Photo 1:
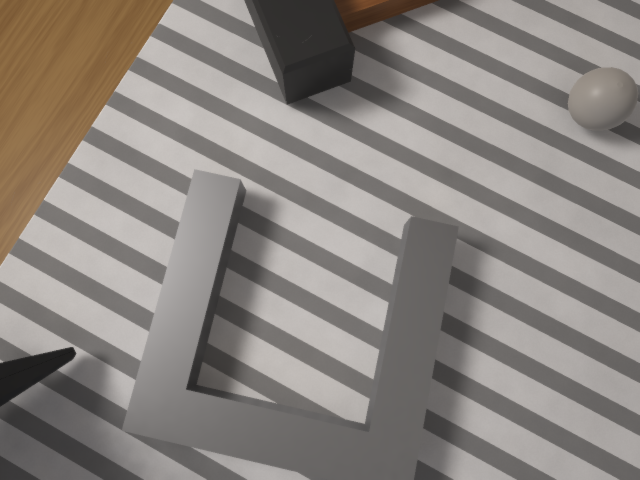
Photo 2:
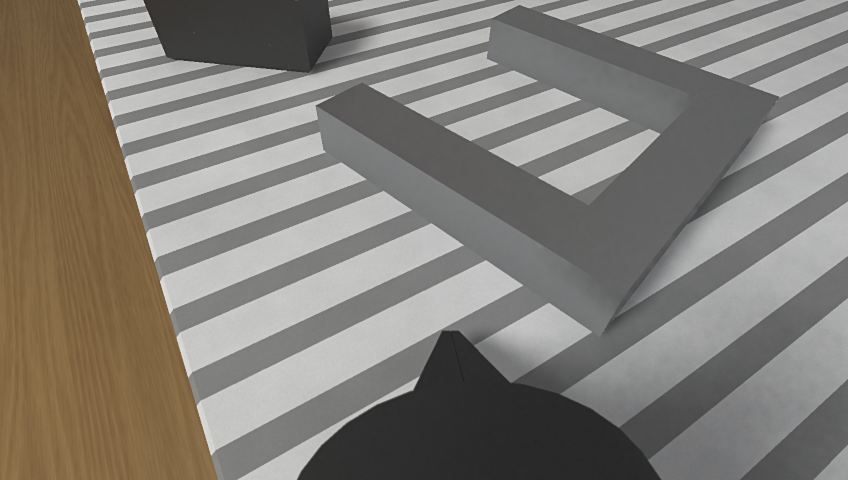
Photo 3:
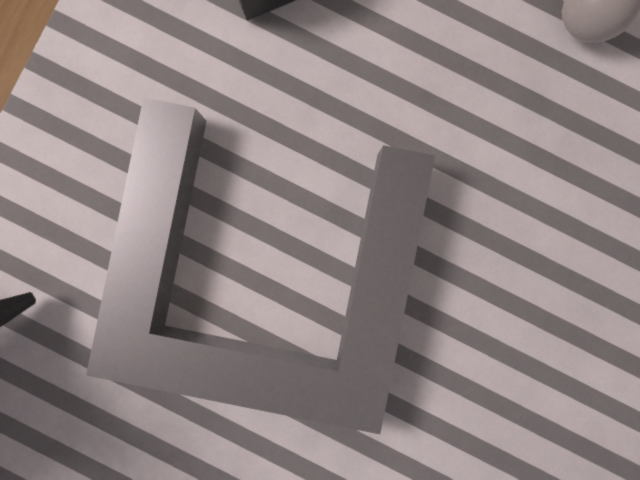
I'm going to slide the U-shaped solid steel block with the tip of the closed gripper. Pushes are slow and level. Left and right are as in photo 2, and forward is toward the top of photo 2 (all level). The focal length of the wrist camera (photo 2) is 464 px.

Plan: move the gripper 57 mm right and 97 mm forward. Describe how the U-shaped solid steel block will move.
It slides along with almost no turn.
